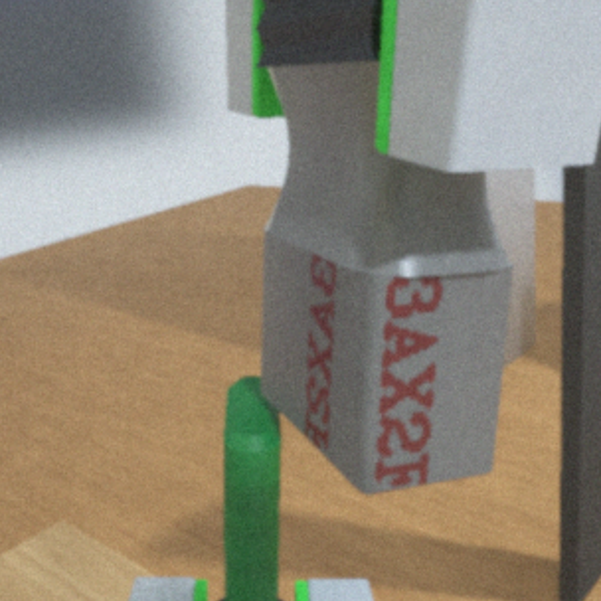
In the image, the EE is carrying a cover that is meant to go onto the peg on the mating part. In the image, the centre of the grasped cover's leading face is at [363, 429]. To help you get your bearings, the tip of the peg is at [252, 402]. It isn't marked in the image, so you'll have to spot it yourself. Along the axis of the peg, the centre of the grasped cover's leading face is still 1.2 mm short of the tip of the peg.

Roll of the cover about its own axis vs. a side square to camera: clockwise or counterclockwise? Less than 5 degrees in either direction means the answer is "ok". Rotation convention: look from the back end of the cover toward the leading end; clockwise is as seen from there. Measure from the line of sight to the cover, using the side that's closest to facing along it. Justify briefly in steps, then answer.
Across its leading end, its midline runs from [302, 438] to [421, 420]
Square to the camera, that would run from [297, 423] to [432, 435]
So it's rolled about 29° counterclockwise
=> counterclockwise
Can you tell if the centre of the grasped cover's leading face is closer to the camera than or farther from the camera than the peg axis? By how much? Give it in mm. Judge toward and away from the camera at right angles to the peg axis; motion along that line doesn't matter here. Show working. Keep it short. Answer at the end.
Leading end at [363, 429], peg at [252, 402]
Gap along the axis ≈ 1.2 mm
Pushed straight on, it lands at [363, 441]
Its miss has a component of 33.7 px closer to the camera
Scale that way ≈ 5.31 px/mm
Offset = 33.7 / 5.31 = 6.3 mm
=> closer, 6.3 mm
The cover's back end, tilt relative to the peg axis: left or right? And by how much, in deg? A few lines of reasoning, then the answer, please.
Leading end at [363, 429]
20 mm back along its center line: [377, 189]
If it were straight, that would be at [377, 192]
The difference has a component of 1.3 px right
At about 13.25 px/mm, that's 1.3 / 13.25 = 0.1 mm
Its back end leans asin(0.1 / 20) = 0° that way
=> 0 degrees
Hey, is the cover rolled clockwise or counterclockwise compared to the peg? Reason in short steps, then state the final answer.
Across its leading end, its midline runs from [302, 438] to [421, 420]
Matched to the peg, that would run from [296, 428] to [430, 430]
So it's rolled about 20° counterclockwise
=> counterclockwise
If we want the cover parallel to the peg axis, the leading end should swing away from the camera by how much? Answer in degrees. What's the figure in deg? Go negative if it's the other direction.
+4
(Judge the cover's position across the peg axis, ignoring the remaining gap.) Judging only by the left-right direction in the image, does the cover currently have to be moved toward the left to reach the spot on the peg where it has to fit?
Yes
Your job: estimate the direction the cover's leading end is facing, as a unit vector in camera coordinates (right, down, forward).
[-0.01, 0.97, 0.25]
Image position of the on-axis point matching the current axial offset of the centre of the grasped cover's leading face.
[252, 391]
